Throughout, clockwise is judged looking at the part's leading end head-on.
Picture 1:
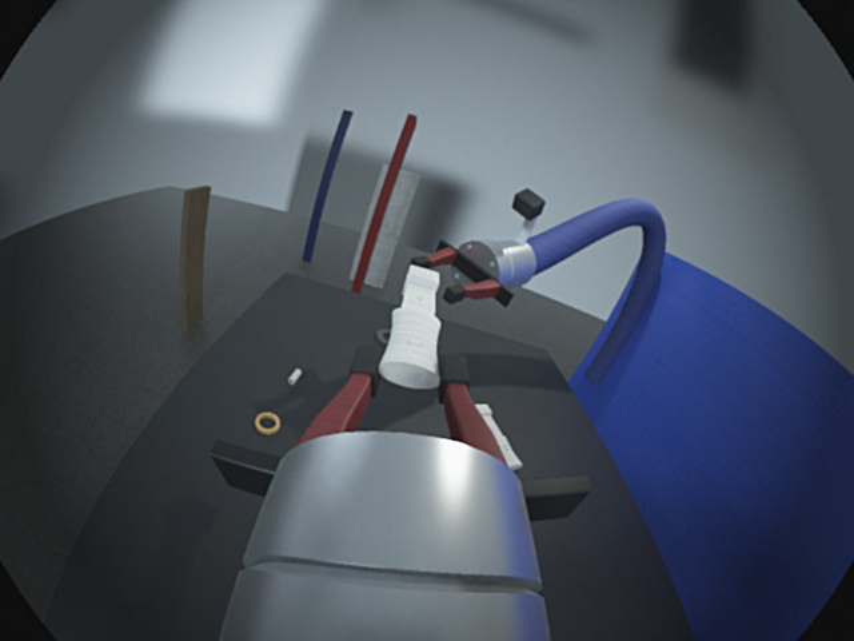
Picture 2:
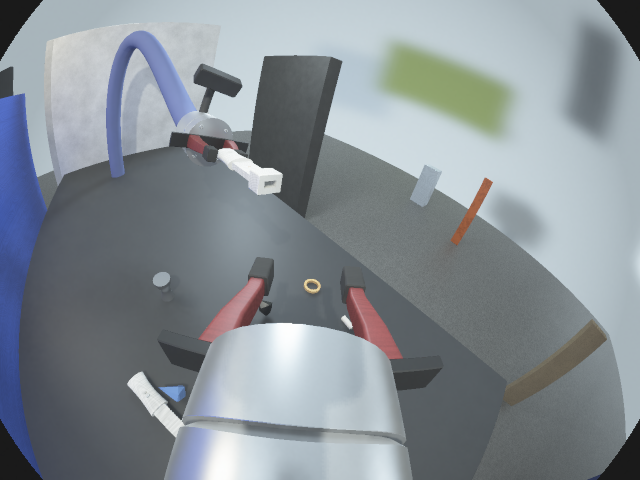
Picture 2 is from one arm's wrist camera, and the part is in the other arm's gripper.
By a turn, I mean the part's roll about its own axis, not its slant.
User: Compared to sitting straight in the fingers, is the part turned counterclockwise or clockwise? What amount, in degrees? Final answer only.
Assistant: counterclockwise, 10.8 degrees
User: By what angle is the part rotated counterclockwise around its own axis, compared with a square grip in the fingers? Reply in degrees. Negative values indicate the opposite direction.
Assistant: 10.8
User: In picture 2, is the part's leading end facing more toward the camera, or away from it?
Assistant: toward
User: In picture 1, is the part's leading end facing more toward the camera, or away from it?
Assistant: away
